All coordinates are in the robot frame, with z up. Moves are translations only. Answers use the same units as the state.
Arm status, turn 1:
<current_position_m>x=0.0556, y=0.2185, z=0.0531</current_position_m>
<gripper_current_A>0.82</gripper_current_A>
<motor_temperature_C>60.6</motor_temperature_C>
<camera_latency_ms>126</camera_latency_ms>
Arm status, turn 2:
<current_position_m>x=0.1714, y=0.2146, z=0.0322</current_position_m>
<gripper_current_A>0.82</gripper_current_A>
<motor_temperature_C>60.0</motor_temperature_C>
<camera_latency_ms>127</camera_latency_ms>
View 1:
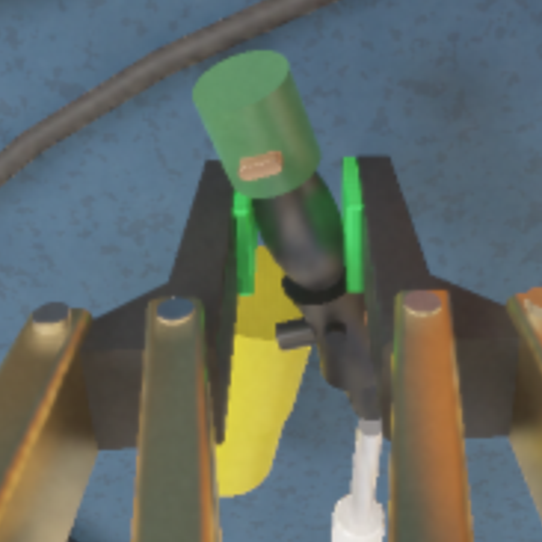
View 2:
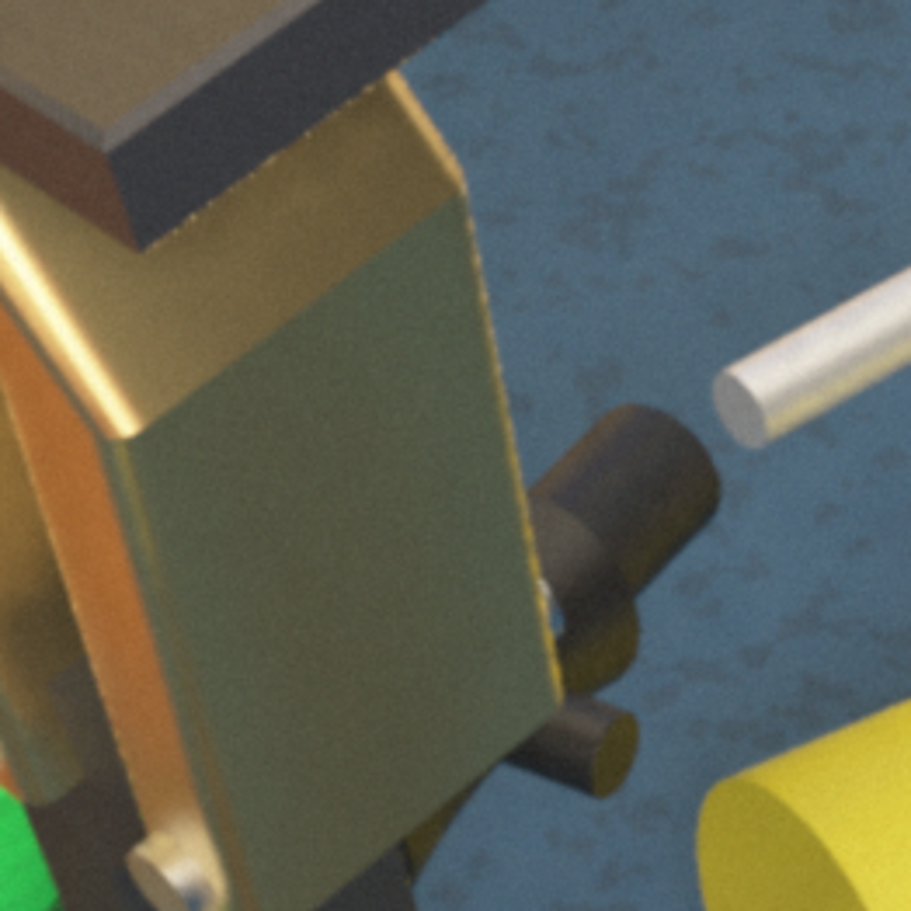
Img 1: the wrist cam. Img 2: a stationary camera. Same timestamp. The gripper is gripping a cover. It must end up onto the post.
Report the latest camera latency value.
127 ms
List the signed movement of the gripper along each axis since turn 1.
x=0.1158, y=-0.0039, z=-0.0209
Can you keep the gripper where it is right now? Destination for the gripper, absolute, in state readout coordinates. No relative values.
x=0.1714, y=0.2146, z=0.0322
